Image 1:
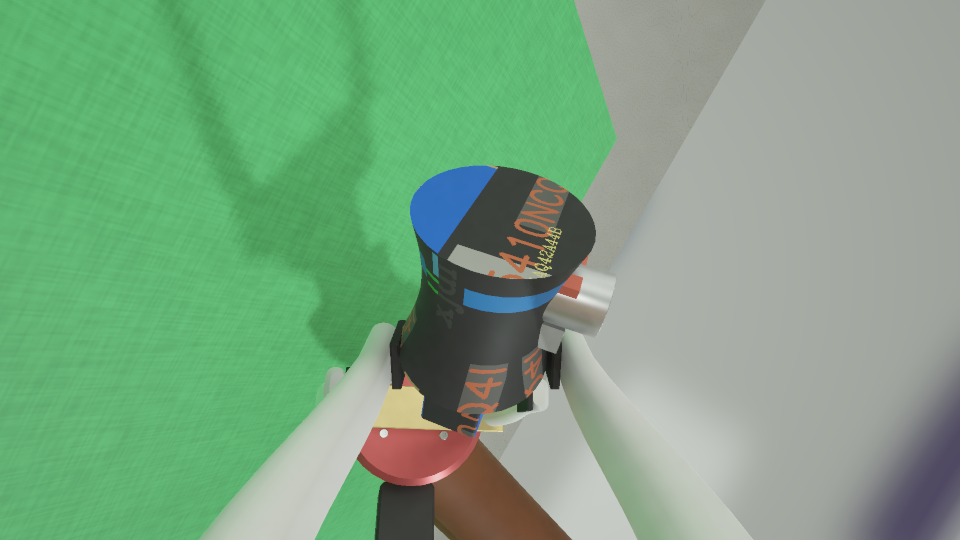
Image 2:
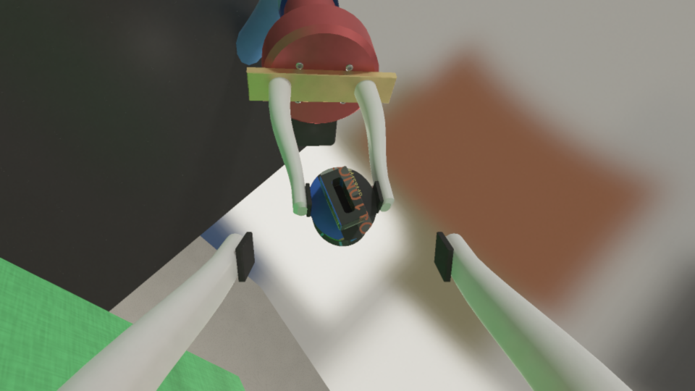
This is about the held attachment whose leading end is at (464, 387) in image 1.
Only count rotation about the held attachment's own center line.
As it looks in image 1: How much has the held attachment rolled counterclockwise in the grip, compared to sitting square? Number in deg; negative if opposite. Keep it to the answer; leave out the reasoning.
-18
